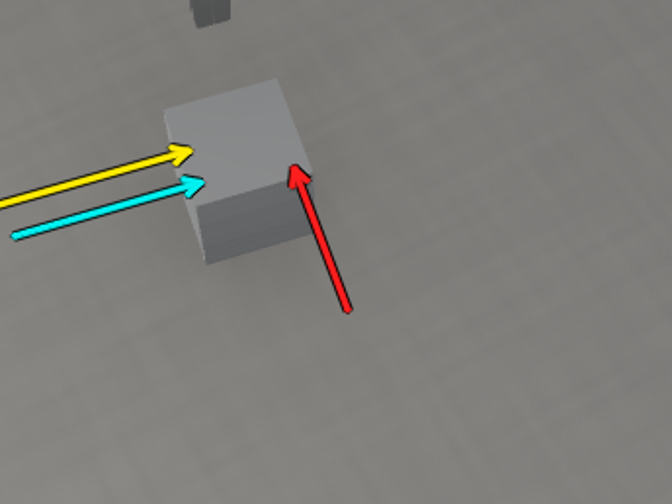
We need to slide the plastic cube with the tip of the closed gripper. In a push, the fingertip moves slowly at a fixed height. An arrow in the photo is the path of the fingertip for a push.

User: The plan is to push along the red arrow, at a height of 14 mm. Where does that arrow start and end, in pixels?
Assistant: From (347, 309) to (294, 168)

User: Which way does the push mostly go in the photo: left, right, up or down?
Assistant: up

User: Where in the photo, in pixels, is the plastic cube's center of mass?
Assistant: (241, 172)

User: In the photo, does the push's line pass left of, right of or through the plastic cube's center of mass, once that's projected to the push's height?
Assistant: Right of it

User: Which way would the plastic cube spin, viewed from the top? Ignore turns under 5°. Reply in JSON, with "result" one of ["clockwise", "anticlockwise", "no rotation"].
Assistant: {"result": "anticlockwise"}
